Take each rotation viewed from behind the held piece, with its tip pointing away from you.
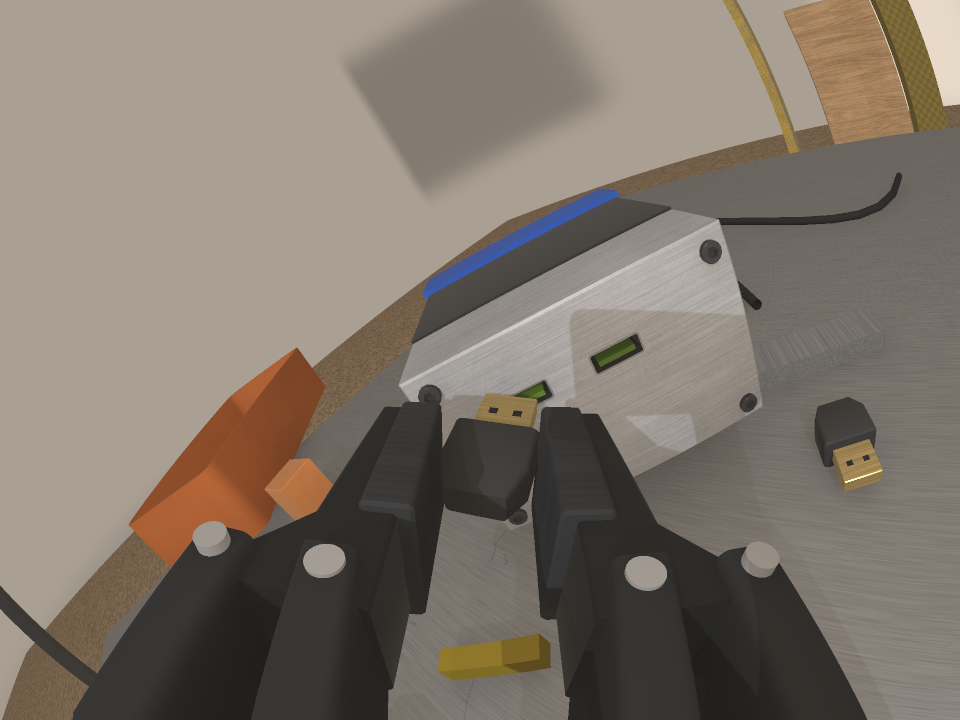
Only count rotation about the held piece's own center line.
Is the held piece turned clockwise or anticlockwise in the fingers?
anticlockwise
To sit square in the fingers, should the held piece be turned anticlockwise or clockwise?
clockwise
